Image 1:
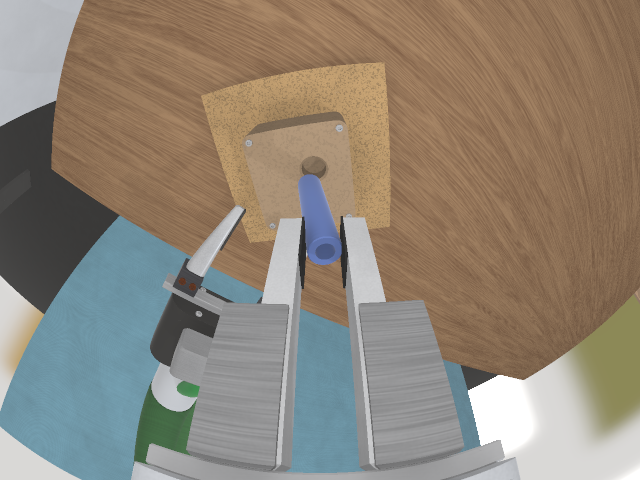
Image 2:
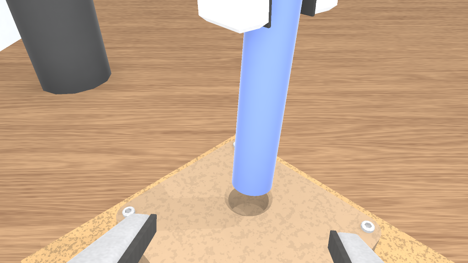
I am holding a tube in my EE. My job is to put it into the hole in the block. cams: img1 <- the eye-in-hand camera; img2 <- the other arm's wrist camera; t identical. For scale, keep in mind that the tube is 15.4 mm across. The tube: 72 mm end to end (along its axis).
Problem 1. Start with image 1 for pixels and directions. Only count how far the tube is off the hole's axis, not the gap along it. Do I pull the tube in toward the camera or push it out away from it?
Pull it in toward the camera, 5.3 mm.
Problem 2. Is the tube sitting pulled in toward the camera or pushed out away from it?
Pushed out away from the camera, 5.3 mm.
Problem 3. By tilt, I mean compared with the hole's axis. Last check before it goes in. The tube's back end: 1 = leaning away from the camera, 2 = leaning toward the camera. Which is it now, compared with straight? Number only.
2
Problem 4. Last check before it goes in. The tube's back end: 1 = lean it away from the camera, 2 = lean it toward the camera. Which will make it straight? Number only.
1
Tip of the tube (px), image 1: (309, 185)
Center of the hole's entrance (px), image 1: (313, 169)
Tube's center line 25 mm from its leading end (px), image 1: (313, 201)
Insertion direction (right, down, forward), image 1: [0.00, -0.62, 0.78]
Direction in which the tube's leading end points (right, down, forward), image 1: [-0.13, -0.57, 0.81]
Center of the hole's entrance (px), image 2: (248, 196)
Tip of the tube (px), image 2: (251, 182)
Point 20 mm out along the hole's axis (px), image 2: (249, 161)
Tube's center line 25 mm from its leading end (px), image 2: (258, 124)
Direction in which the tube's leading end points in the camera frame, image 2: [-0.07, 0.87, 0.49]
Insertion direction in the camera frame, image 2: [0.01, 0.81, 0.59]
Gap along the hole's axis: 14.5 mm
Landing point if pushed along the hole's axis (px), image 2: (250, 207)
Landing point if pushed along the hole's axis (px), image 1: (310, 176)
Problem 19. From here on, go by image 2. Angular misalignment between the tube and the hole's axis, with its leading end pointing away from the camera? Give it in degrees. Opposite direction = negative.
-7
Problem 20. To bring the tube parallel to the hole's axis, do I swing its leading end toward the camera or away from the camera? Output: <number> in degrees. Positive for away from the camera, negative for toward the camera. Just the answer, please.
+7
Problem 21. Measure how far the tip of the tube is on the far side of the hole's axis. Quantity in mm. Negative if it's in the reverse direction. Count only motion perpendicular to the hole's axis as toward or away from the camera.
-5.7
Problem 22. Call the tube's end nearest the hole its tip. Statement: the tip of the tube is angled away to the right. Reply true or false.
false
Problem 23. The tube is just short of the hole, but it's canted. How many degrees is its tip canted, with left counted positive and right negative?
+4°
